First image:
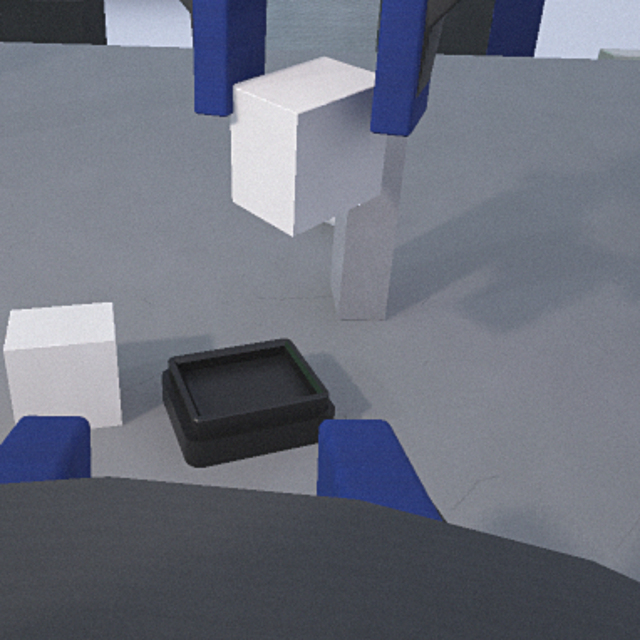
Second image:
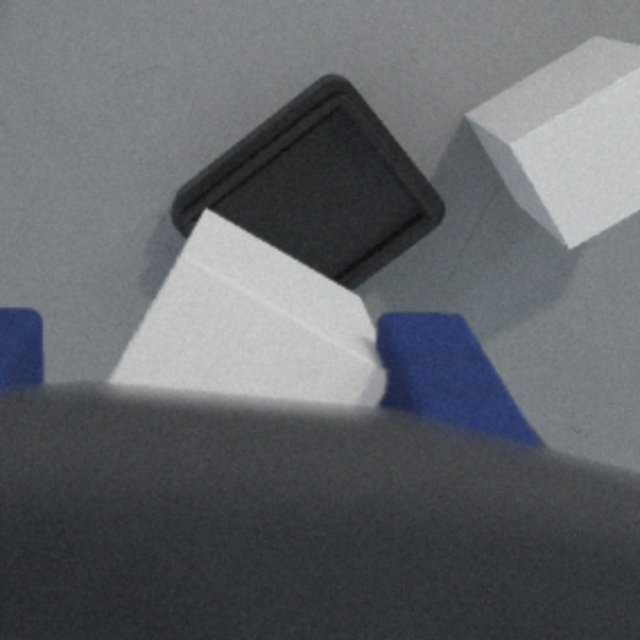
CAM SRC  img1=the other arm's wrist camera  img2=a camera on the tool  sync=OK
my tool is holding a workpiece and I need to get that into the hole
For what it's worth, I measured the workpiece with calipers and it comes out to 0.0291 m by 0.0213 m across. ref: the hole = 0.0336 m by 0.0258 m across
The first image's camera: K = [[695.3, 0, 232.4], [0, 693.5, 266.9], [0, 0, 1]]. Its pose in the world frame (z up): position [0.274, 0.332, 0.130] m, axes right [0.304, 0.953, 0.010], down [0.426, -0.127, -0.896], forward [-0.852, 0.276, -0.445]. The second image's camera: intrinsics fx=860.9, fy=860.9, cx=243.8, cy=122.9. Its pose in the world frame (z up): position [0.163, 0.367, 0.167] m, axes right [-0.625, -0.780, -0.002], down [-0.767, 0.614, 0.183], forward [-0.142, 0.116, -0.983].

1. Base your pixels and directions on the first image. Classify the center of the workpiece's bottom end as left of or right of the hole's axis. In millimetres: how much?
Right, 14.0 mm
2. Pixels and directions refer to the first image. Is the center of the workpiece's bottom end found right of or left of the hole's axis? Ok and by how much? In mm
Right, 14.0 mm
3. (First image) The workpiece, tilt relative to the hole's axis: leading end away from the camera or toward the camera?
Away
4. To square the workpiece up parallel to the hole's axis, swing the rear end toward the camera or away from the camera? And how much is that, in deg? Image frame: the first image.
Away, 9 deg
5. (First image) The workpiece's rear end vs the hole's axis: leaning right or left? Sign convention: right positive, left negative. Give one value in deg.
-1
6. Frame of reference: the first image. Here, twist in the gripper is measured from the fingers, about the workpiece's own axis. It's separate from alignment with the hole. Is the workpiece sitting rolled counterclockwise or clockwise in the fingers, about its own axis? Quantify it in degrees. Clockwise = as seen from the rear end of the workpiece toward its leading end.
Clockwise, 29 deg
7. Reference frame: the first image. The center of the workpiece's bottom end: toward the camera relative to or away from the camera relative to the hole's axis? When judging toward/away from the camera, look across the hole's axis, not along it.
Toward
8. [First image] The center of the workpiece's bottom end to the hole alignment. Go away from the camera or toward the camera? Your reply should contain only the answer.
Away
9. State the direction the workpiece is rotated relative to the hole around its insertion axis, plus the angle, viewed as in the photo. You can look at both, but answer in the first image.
counterclockwise, 22°
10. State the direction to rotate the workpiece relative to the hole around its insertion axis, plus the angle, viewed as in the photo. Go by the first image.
clockwise, 22°
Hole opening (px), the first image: [245, 375]
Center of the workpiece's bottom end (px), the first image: [306, 198]
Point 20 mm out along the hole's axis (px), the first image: [247, 314]
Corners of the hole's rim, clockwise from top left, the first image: [177, 360], [284, 342], [318, 391], [201, 413]
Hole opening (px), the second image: [310, 221]
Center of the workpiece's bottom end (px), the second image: [222, 355]
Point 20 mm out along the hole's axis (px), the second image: [319, 257]
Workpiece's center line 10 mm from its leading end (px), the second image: [217, 383]
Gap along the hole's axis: 56.0 mm
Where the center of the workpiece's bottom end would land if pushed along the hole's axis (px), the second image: [230, 220]
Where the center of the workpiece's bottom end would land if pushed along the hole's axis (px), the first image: [295, 387]
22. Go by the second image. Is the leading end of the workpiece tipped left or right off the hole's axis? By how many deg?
Right, 1 deg
